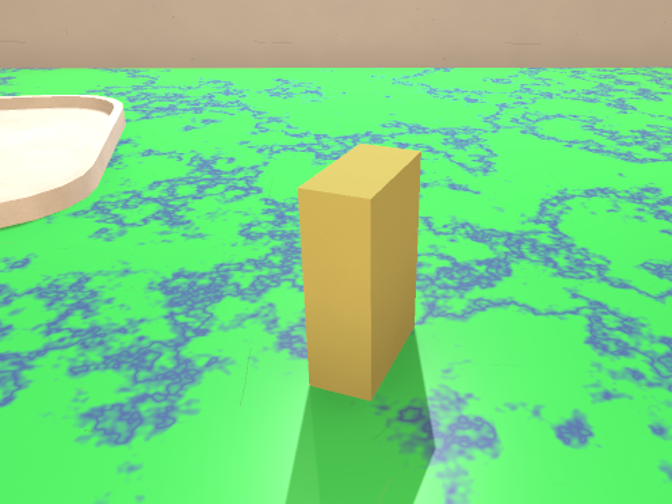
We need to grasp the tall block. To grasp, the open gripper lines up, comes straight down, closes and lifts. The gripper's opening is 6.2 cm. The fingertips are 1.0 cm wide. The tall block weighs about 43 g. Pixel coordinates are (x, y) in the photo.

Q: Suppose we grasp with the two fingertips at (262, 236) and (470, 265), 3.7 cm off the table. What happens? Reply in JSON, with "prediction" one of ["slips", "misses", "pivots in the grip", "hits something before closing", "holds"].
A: {"prediction": "holds"}
